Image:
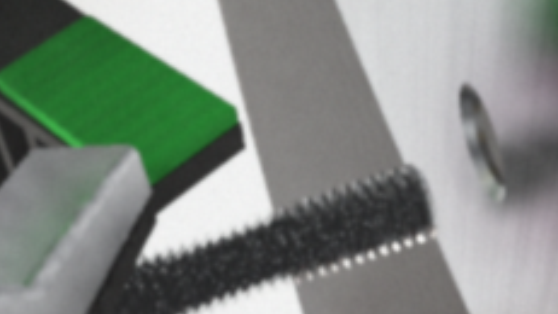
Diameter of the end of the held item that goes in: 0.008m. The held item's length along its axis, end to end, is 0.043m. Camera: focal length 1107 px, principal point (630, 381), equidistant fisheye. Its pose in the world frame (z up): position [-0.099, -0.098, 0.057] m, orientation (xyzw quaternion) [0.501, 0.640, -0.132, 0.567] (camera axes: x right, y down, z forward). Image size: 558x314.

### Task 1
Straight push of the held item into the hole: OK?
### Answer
No. Shift the held item 3 mm up in the image and 15 mm toward the camera. Then guide it straight in.
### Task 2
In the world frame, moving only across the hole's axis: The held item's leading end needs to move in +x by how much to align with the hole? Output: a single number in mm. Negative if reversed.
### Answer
-9
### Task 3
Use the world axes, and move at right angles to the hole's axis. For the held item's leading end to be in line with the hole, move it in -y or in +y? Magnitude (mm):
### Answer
13 mm +y
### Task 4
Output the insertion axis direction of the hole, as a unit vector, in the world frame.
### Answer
[0.04, 0.06, -1.00]
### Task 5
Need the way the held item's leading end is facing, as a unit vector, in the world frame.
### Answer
[0.04, 0.06, -1.00]
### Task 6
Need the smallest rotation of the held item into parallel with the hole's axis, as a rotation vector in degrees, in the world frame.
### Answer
[0, 0, 0]
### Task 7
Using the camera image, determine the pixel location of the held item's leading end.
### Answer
(426, 199)
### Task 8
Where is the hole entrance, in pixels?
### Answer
(481, 142)
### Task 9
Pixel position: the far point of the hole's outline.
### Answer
(470, 146)
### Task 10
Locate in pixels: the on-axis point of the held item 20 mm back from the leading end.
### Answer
(231, 265)
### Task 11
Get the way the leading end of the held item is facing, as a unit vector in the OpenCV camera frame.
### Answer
[0.89, -0.34, 0.30]
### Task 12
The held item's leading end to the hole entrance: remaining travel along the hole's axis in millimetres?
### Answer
3 mm
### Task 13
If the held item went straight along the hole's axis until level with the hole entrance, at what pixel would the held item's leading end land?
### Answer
(455, 189)
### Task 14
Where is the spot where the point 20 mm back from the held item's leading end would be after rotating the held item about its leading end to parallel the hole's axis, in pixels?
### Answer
(231, 264)
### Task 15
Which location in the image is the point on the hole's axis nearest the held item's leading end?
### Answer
(446, 152)
